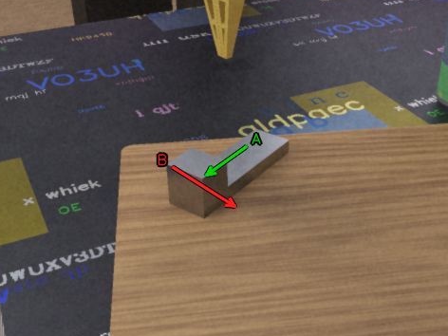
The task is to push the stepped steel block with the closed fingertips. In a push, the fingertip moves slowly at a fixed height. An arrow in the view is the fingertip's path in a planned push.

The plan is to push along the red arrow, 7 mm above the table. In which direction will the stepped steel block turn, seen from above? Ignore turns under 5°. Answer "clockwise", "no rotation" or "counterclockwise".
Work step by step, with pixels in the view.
The push goes from (173, 167) to (234, 206).
In the view, it goes mostly right.
The center of mass is at (222, 171). Projected to the push's height, it's at (222, 177).
The push's line passes below the center of mass.
Pushing right, below the center of mass, turns it counterclockwise.
Answer: counterclockwise
